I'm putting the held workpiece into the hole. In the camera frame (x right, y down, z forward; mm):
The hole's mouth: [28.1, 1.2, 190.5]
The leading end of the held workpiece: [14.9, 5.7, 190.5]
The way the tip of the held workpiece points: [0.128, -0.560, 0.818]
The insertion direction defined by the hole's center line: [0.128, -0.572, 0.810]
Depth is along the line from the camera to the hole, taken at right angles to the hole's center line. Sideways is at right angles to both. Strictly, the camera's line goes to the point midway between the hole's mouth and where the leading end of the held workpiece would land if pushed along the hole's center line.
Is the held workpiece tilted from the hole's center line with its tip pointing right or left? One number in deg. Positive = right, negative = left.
0

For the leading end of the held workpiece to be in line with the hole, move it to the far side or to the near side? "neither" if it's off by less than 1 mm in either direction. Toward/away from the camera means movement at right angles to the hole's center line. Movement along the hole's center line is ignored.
near side

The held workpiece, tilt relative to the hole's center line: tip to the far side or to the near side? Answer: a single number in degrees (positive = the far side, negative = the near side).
1

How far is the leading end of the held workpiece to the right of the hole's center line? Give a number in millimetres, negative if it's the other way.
-12.8
